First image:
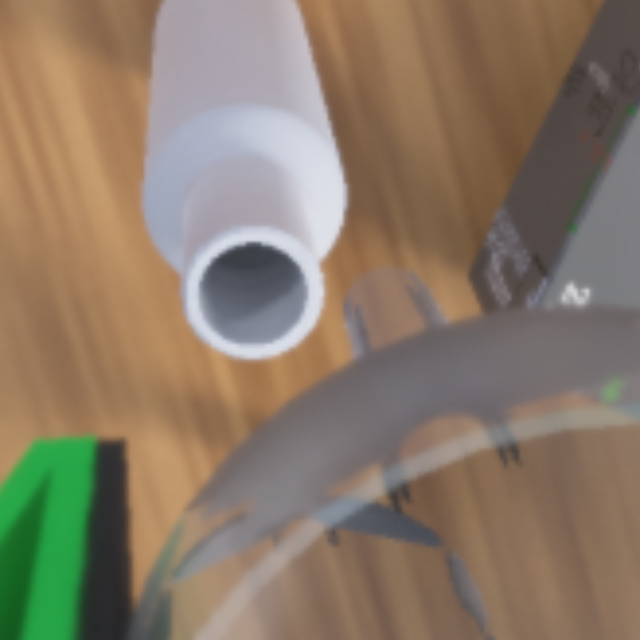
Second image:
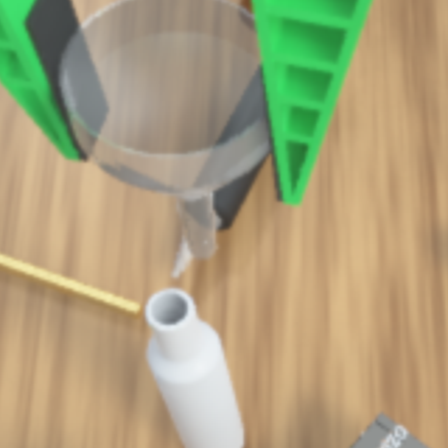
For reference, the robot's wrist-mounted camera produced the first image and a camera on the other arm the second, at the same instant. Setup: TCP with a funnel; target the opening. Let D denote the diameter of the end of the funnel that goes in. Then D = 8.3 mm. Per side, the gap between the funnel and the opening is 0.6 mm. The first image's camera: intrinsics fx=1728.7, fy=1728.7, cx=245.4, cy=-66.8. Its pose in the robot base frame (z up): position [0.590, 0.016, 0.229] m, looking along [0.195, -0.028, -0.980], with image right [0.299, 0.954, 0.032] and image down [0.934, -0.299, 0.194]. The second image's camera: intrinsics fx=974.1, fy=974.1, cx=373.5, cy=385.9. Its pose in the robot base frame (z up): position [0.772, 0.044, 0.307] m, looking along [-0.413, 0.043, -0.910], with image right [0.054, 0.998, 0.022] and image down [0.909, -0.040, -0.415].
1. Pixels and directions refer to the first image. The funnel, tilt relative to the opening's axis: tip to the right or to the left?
left

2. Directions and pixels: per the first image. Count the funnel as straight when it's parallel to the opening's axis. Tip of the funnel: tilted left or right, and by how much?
Left by 2°

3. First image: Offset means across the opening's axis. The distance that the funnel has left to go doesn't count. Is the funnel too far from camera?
No

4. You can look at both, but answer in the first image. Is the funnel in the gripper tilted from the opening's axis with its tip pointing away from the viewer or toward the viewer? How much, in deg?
1° away
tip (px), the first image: (388, 309)
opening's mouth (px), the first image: (252, 294)
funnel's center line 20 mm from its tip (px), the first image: (437, 432)
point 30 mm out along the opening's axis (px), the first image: (268, 467)
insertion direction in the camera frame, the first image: [-0.03, -0.19, 0.98]
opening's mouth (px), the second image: (169, 308)
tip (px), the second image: (202, 247)
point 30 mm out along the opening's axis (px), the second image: (147, 244)
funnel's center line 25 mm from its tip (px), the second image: (191, 182)
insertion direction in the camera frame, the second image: [-0.02, 0.41, 0.91]
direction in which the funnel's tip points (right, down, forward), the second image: [-0.07, 0.42, 0.90]
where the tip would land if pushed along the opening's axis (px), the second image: (213, 292)
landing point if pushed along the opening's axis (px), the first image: (360, 209)
